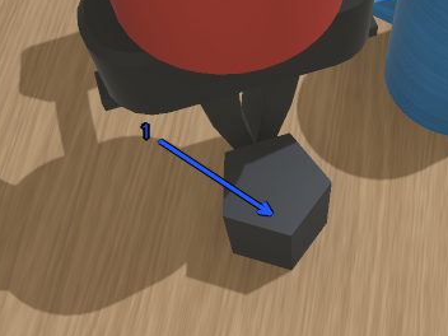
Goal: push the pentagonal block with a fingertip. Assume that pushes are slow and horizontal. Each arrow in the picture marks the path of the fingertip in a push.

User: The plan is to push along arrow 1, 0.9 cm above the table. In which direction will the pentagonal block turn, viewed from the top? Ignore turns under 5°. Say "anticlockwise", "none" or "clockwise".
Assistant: none
